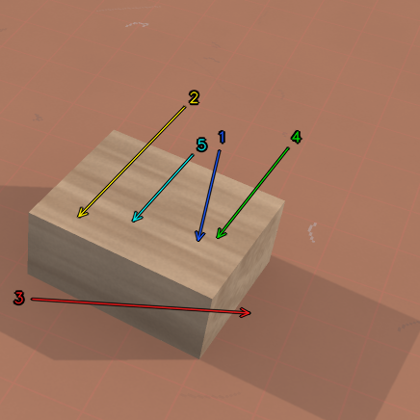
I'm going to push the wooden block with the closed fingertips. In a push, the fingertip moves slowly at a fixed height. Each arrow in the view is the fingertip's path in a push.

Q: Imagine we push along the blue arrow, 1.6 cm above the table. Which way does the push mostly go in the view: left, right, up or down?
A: down

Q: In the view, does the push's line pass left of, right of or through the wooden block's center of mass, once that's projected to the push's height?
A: Right of it

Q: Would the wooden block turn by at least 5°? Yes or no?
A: Yes
